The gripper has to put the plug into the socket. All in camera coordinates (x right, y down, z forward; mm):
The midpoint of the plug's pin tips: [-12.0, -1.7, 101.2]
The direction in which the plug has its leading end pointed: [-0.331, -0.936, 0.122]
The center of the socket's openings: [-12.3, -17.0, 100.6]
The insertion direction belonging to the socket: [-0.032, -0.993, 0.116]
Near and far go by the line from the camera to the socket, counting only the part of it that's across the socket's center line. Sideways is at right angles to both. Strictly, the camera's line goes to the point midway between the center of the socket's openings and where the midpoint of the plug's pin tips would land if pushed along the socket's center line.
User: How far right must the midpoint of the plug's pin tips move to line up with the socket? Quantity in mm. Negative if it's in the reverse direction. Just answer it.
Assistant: 0.0
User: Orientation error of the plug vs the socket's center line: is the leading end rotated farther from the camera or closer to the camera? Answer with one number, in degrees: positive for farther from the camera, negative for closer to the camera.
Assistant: 3
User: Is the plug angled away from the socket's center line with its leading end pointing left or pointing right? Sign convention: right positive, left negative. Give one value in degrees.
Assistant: -17
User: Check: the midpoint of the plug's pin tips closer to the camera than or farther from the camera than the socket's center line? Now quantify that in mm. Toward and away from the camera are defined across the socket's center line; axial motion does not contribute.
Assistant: farther, 2.3 mm
